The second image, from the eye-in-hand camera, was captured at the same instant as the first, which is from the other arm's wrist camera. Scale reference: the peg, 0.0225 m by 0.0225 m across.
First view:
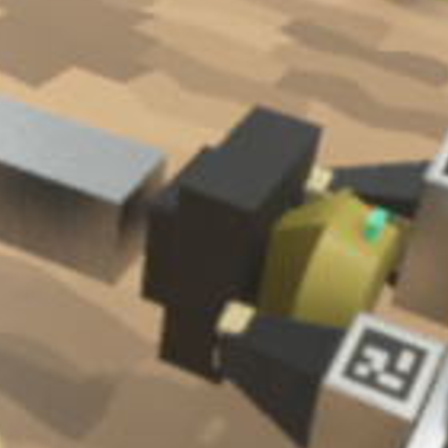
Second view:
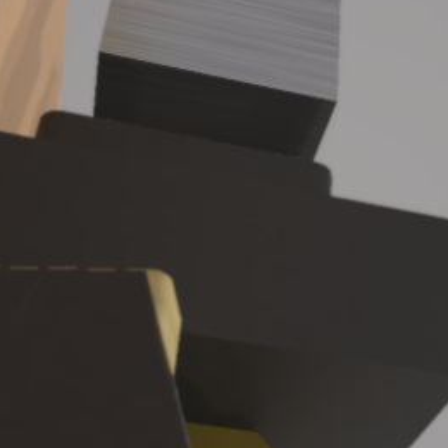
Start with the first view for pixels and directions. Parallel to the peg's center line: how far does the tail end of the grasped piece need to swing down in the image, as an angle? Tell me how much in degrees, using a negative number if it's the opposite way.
-1
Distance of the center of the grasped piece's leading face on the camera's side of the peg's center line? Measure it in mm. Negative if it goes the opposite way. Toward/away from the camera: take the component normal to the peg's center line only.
-5.3
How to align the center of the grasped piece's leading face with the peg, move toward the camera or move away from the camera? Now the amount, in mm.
5.3 mm toward
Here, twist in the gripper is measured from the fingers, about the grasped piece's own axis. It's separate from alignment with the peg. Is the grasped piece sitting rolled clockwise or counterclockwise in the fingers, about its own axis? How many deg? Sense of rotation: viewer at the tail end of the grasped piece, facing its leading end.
15 degrees clockwise
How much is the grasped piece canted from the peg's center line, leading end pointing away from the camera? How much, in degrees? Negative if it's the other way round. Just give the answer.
1
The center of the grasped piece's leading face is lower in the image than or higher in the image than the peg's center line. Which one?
higher
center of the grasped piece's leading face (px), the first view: (172, 221)
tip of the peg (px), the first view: (140, 219)
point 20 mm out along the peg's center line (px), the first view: (224, 249)
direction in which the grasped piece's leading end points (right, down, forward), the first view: [-0.87, -0.37, 0.32]
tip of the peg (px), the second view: (202, 153)
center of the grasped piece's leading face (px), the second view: (172, 222)
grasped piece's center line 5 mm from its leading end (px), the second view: (166, 262)
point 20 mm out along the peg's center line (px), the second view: (178, 321)
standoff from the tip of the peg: 5.4 mm
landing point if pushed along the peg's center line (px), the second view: (179, 182)
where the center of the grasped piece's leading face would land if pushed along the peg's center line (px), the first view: (150, 213)
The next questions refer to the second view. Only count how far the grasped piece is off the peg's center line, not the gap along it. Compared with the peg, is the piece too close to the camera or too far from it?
Too far
